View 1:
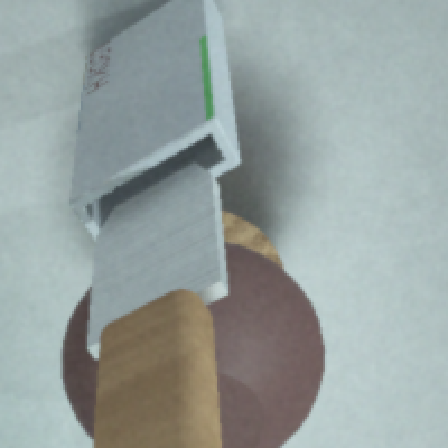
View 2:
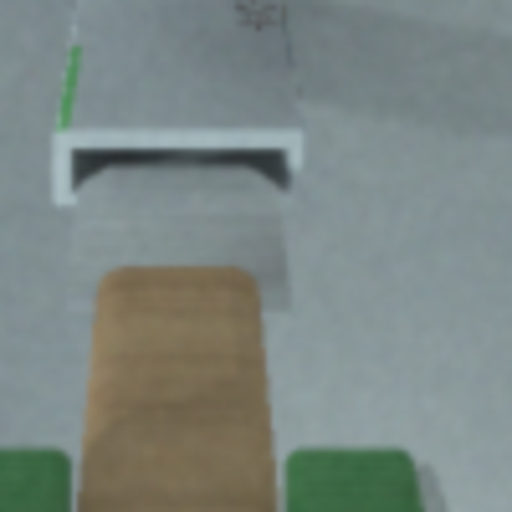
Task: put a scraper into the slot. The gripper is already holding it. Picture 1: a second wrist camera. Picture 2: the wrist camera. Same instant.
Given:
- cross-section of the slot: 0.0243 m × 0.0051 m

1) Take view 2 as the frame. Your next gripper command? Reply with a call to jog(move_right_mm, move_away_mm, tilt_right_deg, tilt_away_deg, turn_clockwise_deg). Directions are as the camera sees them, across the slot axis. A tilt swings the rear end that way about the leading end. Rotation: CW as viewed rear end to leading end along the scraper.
jog(0.2, 0.3, 0, 0, 0)
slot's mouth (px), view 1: (153, 184)
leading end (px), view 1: (155, 188)
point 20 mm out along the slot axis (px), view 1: (153, 248)
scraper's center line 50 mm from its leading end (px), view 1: (156, 375)
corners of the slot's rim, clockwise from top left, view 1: (83, 207), (210, 134), (225, 160), (100, 230)
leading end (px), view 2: (178, 171)
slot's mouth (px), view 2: (180, 171)
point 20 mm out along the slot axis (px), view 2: (180, 235)
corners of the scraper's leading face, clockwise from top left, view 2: (109, 166), (247, 166), (246, 176), (109, 176)
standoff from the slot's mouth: 1.0 mm
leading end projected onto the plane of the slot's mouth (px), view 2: (178, 168)
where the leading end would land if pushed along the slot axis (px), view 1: (155, 185)
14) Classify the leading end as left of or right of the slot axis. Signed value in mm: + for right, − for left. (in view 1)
+0.4
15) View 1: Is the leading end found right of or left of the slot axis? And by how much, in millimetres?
right, 0.4 mm
